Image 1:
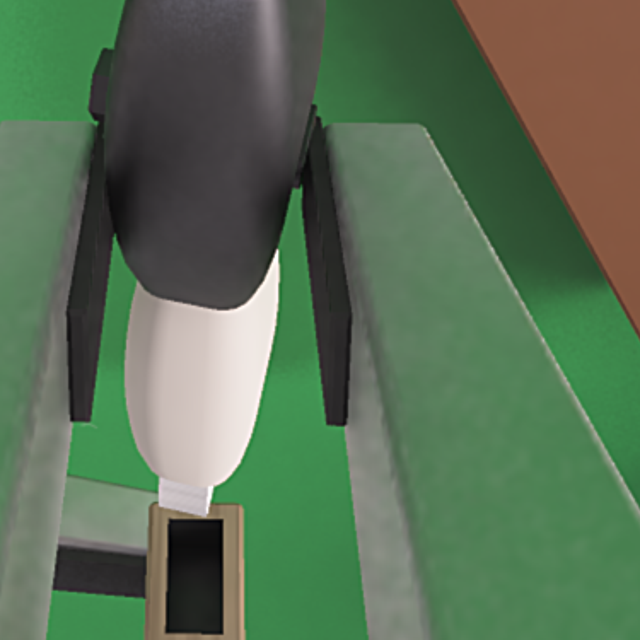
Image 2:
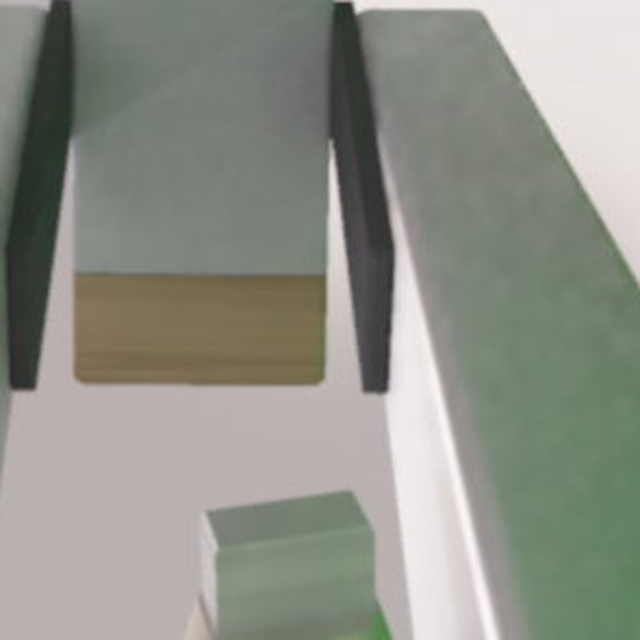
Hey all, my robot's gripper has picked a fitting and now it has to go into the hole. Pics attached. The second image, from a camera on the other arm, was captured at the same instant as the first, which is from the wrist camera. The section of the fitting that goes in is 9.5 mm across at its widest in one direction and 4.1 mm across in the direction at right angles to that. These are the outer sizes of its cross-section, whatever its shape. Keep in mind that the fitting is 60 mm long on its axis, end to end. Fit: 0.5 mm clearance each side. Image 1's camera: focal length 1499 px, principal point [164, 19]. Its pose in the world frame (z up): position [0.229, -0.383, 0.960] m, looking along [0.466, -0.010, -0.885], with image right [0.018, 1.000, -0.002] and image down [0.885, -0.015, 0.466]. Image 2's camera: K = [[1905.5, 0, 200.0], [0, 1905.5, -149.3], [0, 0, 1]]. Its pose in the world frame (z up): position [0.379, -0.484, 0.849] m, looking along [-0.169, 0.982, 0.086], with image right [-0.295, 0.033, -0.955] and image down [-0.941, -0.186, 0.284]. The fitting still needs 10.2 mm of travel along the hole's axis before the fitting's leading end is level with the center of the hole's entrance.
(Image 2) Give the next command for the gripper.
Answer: Tilt the fitting's rear end 2 degrees left and 2 degrees to the near side, pivoting on its leading end. Turn it 12 degrees counterclockwise, as seen from its rear end. Shift the fitting 5 mm left. Then push it straight in.

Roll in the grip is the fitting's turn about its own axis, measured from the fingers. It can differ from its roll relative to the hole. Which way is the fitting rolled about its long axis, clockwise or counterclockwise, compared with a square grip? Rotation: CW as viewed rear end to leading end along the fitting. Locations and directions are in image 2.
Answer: clockwise

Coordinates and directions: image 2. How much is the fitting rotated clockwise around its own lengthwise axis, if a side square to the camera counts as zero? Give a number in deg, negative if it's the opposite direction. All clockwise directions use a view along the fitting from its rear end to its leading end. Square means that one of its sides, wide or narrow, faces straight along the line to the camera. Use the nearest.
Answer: 13
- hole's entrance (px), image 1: [195, 574]
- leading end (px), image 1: [194, 464]
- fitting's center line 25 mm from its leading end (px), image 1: [205, 286]
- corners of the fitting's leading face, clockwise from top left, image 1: [184, 414], [227, 424], [205, 516], [160, 506]
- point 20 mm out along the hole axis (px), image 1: [194, 463]
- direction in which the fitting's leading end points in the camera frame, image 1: [-0.02, 0.73, 0.68]
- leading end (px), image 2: [286, 517]
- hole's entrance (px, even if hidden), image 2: [199, 354]
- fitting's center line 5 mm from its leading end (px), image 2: [288, 594]
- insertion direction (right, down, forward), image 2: [0.01, -0.98, -0.19]
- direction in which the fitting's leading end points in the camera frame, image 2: [-0.03, -0.97, -0.22]
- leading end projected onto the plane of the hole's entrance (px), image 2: [289, 355]
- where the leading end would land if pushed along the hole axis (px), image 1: [194, 519]
